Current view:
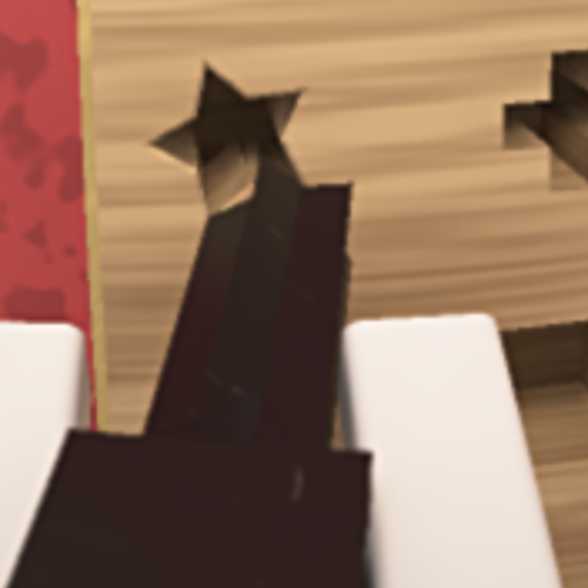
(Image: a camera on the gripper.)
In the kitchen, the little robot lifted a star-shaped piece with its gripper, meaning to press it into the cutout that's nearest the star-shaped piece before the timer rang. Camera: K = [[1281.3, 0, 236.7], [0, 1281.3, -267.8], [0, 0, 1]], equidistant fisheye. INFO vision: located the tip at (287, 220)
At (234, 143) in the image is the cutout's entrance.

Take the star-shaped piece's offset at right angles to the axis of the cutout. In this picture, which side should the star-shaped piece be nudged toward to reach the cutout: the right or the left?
It should be nudged toward the left.
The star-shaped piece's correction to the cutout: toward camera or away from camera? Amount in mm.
Toward camera, 4.9 mm.
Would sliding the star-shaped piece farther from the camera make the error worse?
Yes
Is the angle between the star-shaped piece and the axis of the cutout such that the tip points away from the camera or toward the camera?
Toward
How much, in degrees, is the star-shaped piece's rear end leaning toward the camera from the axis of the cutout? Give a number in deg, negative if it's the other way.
-11
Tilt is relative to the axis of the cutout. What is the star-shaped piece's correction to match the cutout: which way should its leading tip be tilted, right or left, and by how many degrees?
Left, 15 degrees
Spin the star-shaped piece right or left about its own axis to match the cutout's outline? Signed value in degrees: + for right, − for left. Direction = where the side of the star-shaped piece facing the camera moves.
-1
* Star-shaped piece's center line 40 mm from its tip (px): (235, 482)
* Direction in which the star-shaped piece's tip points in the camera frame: [0.13, -0.18, 0.97]
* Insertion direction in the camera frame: [-0.06, 0.06, 1.00]
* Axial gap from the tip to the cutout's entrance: 18.0 mm
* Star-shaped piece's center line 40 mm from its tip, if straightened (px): (341, 380)
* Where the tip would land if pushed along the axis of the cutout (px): (272, 173)
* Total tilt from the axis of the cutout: 18°
